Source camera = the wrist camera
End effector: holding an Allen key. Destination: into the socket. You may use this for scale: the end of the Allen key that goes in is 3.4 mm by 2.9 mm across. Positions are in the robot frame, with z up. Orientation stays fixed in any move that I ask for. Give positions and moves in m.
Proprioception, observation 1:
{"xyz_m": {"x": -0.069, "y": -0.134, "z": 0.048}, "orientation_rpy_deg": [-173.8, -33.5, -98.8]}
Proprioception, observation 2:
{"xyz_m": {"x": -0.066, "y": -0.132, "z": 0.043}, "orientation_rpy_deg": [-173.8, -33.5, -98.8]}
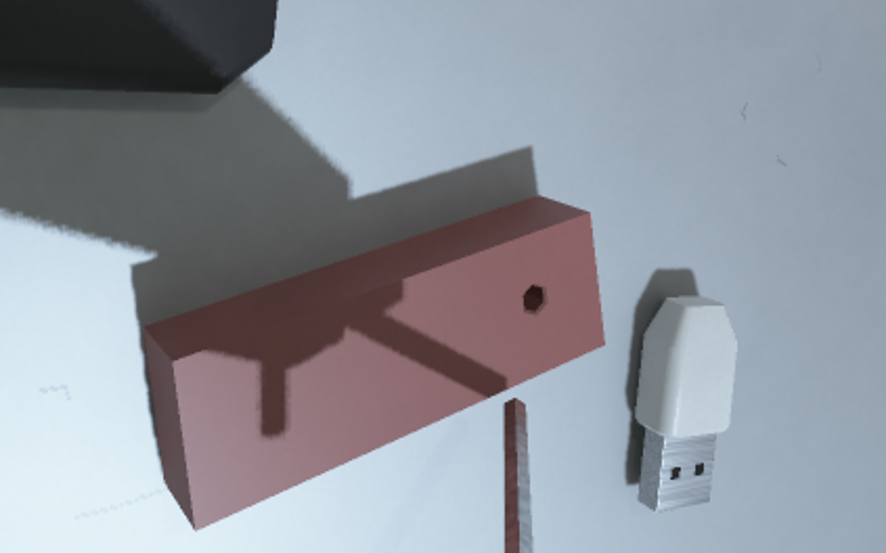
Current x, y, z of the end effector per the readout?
{"x": -0.066, "y": -0.132, "z": 0.043}

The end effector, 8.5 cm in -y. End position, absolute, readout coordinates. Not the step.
{"x": -0.066, "y": -0.217, "z": 0.043}

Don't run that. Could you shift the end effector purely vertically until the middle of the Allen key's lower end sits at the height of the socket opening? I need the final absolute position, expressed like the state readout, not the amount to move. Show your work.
Now at {"x": -0.066, "y": -0.132, "z": 0.043}
Move by {"x": 0.000, "y": 0.000, "z": -0.003}
x: -0.066 + 0.000 = -0.066
y: -0.132 + 0.000 = -0.132
z: 0.043 - 0.003 = 0.040
Answer: {"x": -0.066, "y": -0.132, "z": 0.040}

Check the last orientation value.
[-173.8, -33.5, -98.8]
